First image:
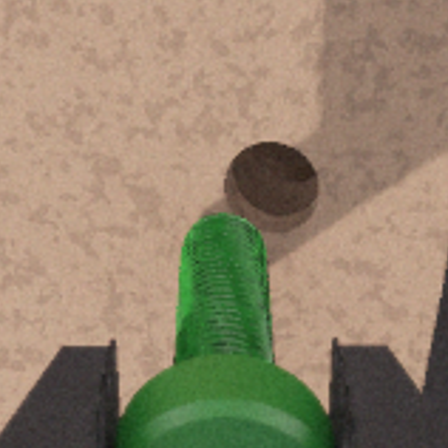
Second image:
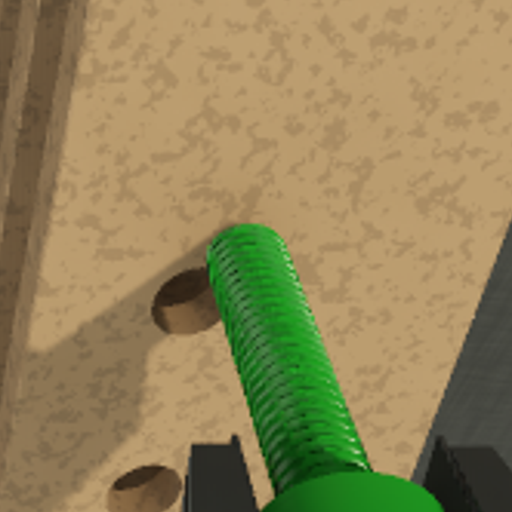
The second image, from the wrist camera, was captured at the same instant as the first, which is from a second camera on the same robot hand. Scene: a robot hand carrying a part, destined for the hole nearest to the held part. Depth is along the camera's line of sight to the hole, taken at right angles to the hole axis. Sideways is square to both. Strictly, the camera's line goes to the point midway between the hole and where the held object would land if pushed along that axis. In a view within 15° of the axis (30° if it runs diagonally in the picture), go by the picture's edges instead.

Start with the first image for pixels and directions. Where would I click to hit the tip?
(223, 251)
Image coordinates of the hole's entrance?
(271, 188)
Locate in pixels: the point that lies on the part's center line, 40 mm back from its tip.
(224, 393)
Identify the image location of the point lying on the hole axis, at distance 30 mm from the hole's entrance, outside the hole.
(232, 280)
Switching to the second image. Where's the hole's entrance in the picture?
(193, 302)
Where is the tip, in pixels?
(245, 254)
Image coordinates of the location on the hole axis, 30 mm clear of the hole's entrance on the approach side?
(276, 450)
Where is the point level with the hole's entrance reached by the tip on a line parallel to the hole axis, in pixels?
(242, 249)
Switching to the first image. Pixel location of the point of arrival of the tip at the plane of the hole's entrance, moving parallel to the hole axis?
(225, 248)
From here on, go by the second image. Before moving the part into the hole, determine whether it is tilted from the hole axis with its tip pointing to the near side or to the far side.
far side
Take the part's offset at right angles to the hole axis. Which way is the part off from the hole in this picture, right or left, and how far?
Right, 10.1 mm
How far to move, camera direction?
4.5 mm away from the camera.
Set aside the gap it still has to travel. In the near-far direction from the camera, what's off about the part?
It's too near the camera.
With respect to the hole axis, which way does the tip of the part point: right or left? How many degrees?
right, 9°
